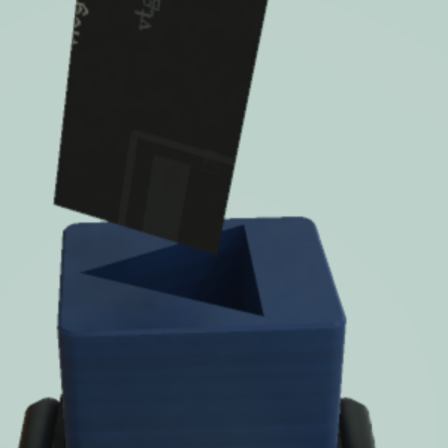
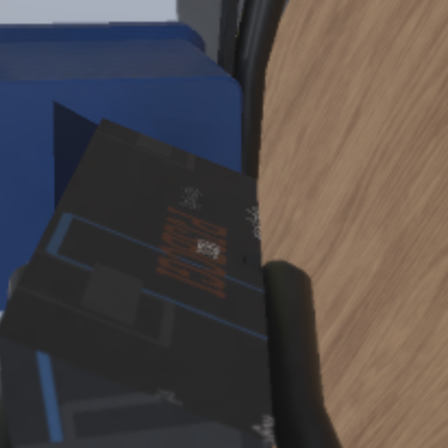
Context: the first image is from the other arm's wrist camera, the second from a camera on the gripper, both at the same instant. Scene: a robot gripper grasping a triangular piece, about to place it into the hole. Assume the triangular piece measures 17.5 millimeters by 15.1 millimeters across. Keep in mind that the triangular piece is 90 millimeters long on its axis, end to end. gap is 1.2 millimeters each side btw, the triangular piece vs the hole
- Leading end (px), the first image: x=151, y=210
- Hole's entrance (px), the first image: x=195, y=269
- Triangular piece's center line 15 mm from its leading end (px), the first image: x=174, y=68
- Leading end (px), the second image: x=162, y=192
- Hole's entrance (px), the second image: x=111, y=196
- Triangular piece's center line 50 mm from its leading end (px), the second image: x=137, y=304
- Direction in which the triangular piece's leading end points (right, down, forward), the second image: [0.06, -0.27, 0.96]
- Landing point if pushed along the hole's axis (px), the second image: x=152, y=178
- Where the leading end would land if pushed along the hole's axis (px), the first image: x=153, y=278

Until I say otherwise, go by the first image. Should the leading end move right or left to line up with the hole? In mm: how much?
Right, 5 mm

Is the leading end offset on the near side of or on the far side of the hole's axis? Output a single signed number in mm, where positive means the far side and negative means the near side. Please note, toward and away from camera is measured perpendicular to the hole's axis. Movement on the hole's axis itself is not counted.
-2

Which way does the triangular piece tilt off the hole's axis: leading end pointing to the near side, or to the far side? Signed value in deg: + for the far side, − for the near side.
1

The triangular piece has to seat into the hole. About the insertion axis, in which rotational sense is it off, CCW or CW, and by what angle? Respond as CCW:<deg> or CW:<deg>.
CCW:8

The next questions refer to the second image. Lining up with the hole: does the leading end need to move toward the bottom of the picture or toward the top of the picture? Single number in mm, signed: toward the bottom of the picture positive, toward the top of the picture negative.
2

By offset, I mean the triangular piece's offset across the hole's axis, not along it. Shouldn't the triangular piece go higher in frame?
No
